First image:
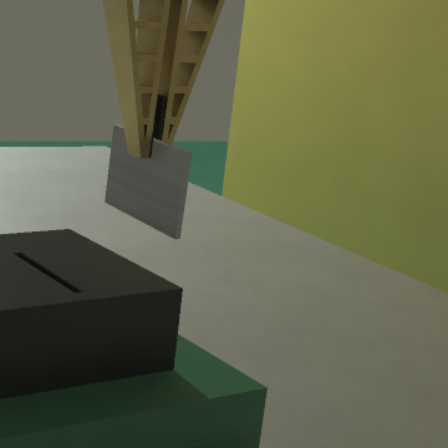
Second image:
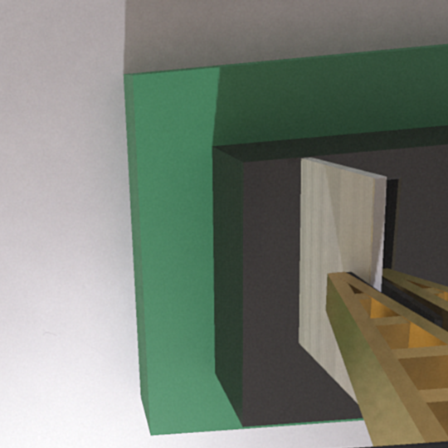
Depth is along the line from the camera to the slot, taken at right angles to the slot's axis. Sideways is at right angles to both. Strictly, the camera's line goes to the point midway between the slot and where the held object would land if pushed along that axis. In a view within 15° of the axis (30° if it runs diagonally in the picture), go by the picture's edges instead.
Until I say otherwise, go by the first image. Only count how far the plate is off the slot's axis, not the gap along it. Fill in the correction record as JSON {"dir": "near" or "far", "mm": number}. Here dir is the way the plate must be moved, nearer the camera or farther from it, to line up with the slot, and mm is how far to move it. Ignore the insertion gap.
{"dir": "near", "mm": 8}

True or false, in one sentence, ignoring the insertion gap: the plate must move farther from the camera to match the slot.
False, it must not move farther from the camera.

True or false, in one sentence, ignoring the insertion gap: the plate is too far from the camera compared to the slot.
True, it is too far from the camera.

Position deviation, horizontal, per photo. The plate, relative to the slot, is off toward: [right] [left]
Right

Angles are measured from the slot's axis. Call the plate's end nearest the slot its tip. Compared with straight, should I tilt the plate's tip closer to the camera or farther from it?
Closer to the camera.

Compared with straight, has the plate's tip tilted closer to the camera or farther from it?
Farther from the camera.
